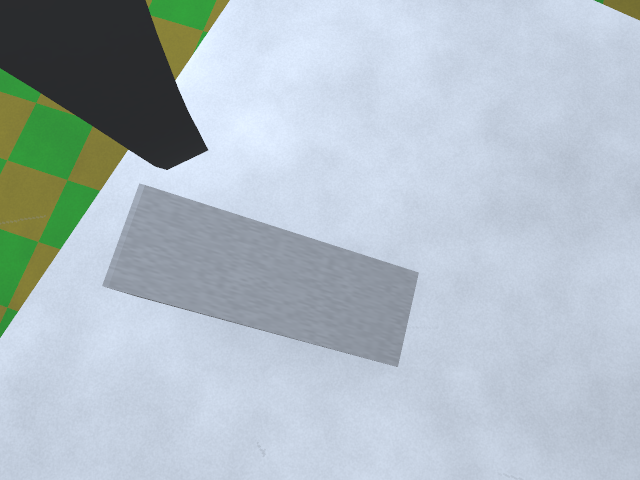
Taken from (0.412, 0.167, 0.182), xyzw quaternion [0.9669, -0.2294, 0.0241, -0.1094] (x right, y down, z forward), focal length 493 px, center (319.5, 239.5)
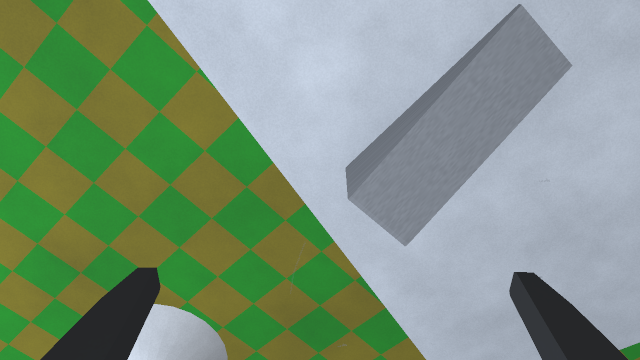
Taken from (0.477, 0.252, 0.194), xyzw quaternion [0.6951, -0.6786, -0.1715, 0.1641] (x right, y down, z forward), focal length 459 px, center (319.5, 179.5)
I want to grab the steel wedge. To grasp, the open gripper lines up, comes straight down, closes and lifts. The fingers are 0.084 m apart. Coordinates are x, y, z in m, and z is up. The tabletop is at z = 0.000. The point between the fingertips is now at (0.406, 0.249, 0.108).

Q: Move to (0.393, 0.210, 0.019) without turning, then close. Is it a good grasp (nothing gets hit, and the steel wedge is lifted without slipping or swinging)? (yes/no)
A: no
